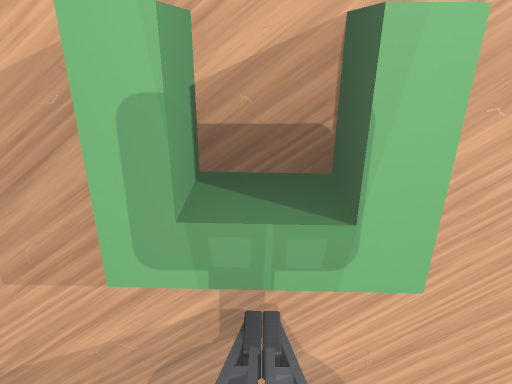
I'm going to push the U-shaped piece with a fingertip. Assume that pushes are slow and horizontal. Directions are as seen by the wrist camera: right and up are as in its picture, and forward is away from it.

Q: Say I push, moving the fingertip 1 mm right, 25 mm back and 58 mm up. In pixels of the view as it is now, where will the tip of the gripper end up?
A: [266, 133]

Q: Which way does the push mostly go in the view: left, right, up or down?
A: up

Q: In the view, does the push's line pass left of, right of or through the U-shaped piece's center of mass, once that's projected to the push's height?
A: Through it

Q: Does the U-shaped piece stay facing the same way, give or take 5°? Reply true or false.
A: true
